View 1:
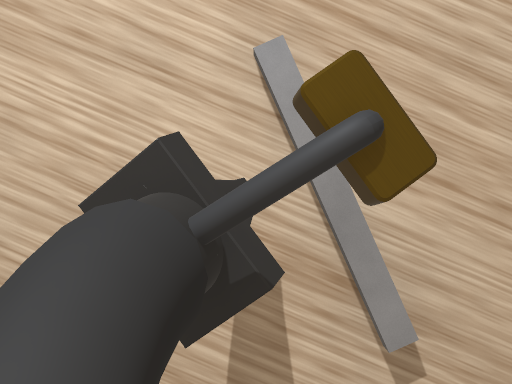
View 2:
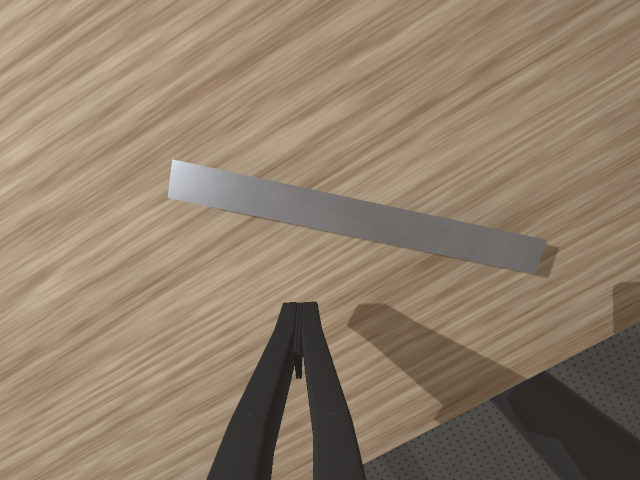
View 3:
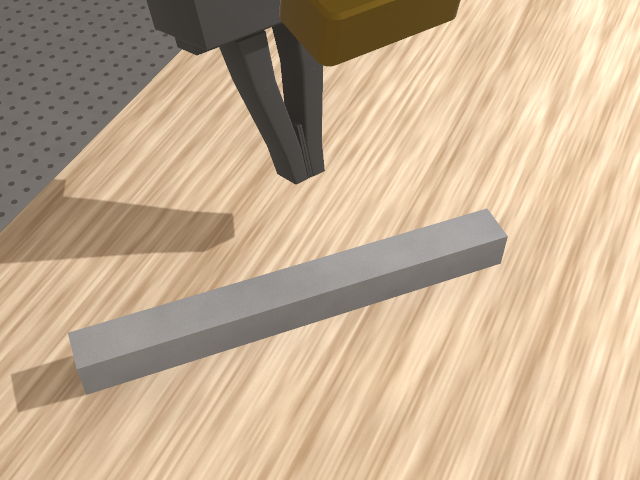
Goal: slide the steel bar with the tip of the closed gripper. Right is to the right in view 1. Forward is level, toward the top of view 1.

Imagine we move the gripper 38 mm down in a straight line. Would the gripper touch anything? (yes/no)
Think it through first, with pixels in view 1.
Path of the gripper's tip: (241, 197) to (242, 197)
Height above the table: 36 mm to -2 mm
After 34 mm, a finger hits the table at (233, 208).
Answer: yes
